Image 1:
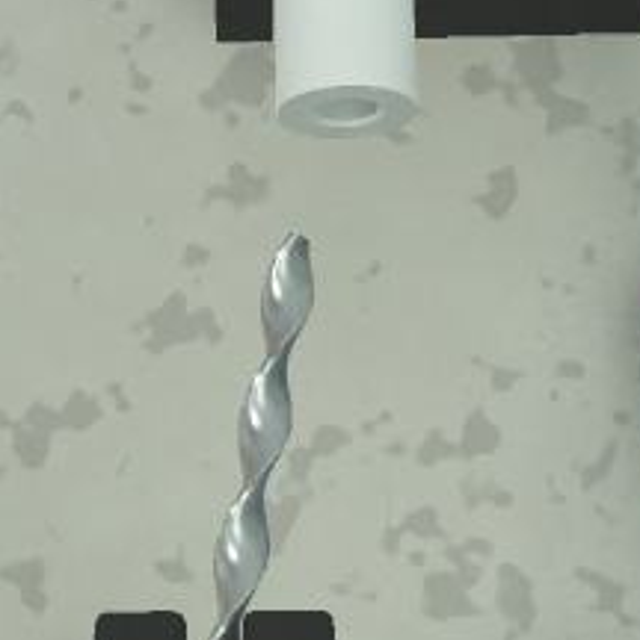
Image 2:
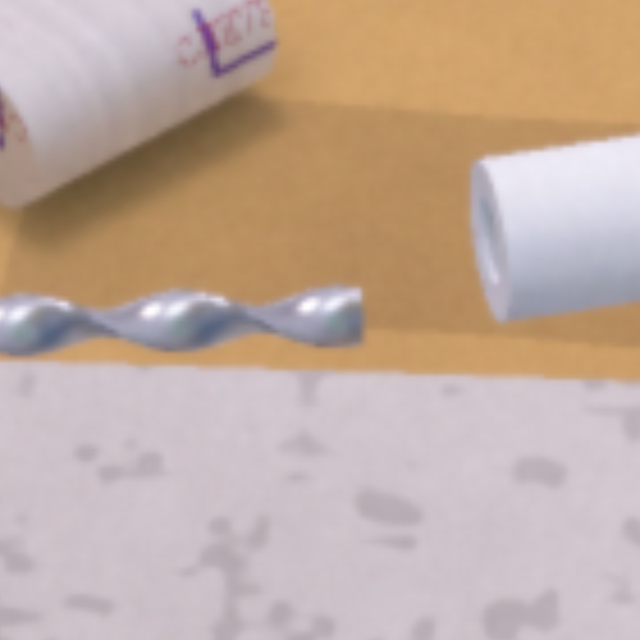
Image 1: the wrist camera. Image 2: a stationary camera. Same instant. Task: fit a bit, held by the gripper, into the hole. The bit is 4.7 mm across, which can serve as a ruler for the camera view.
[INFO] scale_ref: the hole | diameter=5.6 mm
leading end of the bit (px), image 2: (362, 316)
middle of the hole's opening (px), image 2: (489, 241)
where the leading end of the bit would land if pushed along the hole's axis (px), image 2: (475, 299)
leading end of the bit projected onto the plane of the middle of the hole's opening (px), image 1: (295, 149)
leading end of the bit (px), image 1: (297, 241)
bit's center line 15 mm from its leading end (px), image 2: (162, 322)
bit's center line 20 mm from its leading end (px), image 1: (259, 456)
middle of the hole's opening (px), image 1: (346, 113)

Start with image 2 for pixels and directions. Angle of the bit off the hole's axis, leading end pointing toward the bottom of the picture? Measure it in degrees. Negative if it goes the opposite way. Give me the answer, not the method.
7

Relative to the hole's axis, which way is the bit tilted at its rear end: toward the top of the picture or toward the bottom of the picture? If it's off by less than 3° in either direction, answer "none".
up

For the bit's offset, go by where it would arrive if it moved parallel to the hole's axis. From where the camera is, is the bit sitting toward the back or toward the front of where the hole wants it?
back

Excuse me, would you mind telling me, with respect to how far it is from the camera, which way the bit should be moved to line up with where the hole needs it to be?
Nearer the camera
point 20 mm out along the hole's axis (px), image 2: (224, 281)
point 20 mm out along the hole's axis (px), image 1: (353, 336)

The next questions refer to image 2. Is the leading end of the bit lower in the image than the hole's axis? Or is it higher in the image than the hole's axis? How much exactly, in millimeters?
4 mm lower

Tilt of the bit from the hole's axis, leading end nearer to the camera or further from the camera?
nearer

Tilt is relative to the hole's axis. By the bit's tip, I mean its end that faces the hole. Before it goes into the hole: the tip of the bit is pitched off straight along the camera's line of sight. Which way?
Toward the lens
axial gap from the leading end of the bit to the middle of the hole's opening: 9 mm
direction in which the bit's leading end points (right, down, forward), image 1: [0.19, -0.95, 0.26]

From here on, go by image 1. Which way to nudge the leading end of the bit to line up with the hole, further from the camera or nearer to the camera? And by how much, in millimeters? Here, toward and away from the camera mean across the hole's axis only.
8 mm nearer

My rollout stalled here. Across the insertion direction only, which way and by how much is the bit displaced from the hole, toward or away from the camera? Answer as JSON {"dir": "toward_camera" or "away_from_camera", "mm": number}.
{"dir": "away_from_camera", "mm": 8}
